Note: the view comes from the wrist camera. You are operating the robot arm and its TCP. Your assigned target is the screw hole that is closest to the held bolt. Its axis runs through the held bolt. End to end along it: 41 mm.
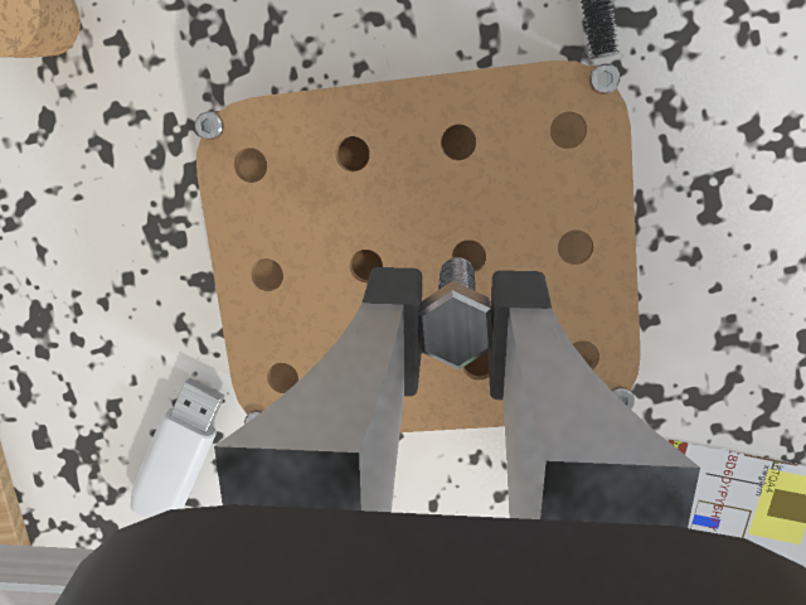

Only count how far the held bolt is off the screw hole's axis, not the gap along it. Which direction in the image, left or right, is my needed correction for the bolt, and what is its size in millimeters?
Right, 2.2 mm
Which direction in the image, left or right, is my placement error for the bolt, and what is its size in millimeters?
Left, 2.2 mm
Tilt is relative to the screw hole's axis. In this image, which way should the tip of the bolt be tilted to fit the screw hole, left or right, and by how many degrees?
Right, 2 degrees
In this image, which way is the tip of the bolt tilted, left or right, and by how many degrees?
Left, 2 degrees
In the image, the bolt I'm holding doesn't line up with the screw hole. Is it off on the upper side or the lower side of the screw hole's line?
lower
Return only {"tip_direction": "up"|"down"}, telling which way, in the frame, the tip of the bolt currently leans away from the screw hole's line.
{"tip_direction": "up"}
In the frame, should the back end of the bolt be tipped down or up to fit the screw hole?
up
